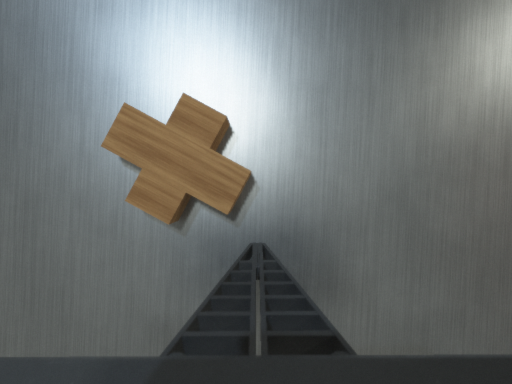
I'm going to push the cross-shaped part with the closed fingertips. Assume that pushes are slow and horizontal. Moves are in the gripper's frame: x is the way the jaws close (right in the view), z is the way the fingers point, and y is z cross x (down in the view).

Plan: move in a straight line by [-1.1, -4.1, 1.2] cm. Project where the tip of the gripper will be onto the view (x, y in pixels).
[237, 173]

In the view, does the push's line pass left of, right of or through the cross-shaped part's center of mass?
Right of it

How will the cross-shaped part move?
It slides, and turns counterclockwise by about 15° (seen from above).

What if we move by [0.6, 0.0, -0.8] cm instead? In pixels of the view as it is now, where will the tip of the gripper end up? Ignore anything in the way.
[269, 255]
